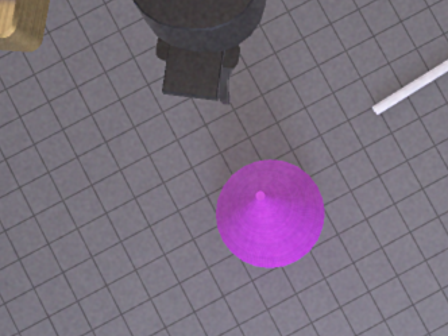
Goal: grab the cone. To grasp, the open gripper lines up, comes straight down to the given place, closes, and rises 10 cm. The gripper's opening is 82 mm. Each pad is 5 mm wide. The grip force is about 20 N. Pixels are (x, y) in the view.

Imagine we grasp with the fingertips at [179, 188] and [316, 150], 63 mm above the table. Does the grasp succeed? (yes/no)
no
